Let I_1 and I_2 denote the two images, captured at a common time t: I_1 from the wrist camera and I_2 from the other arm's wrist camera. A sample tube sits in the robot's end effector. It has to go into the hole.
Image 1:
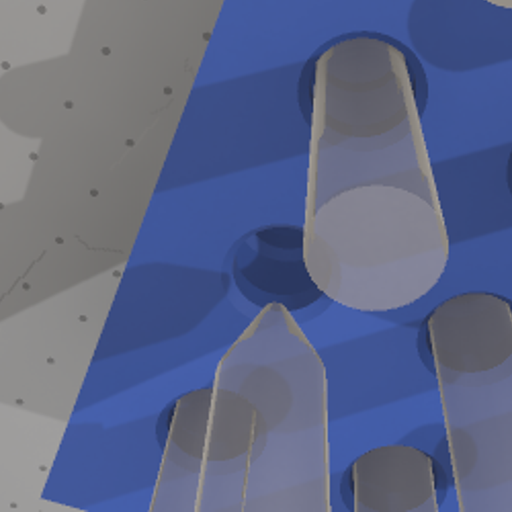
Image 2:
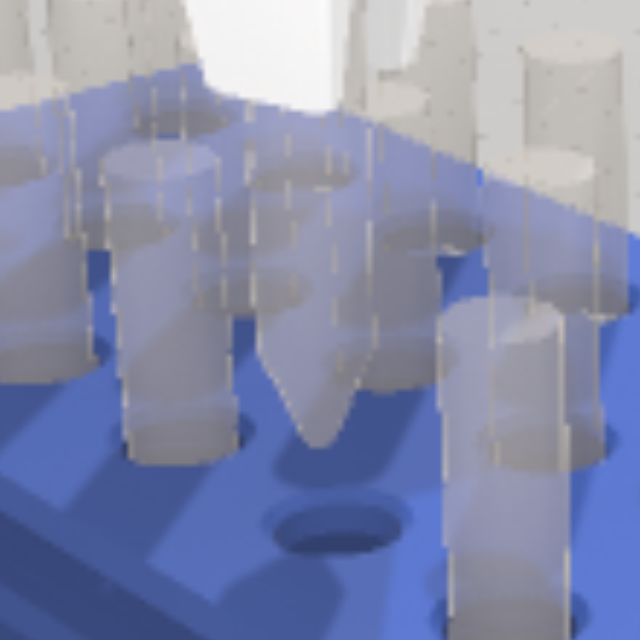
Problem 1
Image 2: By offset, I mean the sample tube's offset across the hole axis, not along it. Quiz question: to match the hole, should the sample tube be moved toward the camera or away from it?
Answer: Toward it

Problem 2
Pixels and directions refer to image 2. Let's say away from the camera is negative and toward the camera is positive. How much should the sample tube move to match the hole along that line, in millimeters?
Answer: +0.8 mm

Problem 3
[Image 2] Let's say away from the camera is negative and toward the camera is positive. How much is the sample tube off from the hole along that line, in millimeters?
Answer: -0.8 mm

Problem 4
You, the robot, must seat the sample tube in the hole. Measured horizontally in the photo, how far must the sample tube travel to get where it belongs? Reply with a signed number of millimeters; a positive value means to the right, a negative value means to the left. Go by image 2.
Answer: +1.4 mm

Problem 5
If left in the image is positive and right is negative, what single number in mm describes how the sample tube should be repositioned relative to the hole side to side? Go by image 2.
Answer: -1.4 mm

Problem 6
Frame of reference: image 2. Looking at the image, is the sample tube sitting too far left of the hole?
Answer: Yes

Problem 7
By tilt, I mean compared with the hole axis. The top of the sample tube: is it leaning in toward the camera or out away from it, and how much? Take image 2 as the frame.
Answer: Out away from the camera, 2 degrees
